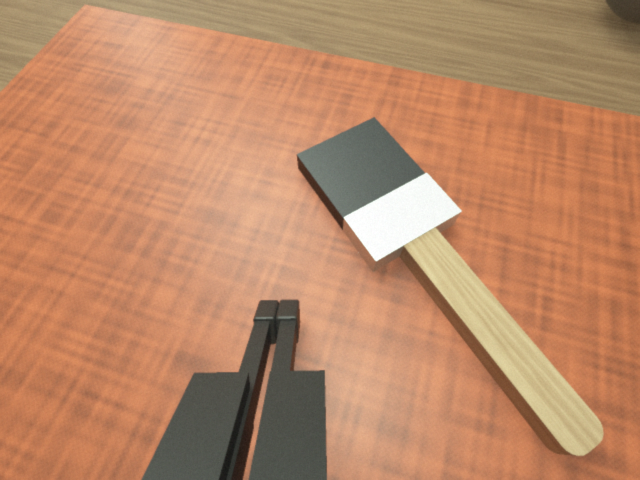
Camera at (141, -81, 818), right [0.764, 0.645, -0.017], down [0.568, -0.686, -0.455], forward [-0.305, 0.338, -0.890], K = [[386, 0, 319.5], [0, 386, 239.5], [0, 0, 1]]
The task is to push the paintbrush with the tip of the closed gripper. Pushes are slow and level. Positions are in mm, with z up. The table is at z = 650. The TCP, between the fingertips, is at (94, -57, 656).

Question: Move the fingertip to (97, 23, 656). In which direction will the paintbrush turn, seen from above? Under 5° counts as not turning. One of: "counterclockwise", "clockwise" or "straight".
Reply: clockwise
